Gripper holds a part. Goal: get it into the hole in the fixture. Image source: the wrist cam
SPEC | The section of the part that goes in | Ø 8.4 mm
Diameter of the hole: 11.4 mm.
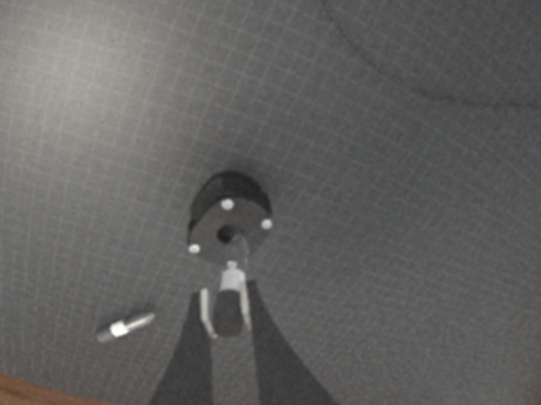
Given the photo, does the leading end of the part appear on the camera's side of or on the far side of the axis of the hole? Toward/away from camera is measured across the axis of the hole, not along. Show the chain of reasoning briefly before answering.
Tip at (239, 234), hole at (230, 235)
Gap along the axis ≈ 9.0 mm
Pushed straight in, it lands at (237, 222)
Its miss has a component of 12.9 px towards the camera
Scale that way ≈ 1.79 px/mm
Offset = 12.9 / 1.79 = 7.2 mm
So: camera's side
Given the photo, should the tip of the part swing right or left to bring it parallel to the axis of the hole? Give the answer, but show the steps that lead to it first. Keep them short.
Tip at (239, 234)
30 mm back along its center line: (231, 290)
If it were straight, that would be at (246, 286)
The difference has a component of 15.1 px left
At about 2.8 px/mm, that's 15.1 / 2.8 = 5.4 mm
Its rear end leans asin(5.4 / 30) = 10° that way, so its tip points right
So: left
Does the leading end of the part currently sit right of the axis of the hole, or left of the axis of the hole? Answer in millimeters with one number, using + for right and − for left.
+4.1
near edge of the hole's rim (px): (228, 225)
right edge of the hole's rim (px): (242, 234)
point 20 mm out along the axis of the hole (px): (233, 266)
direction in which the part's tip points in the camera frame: [0.18, -0.63, 0.76]
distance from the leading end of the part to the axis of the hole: 8.3 mm
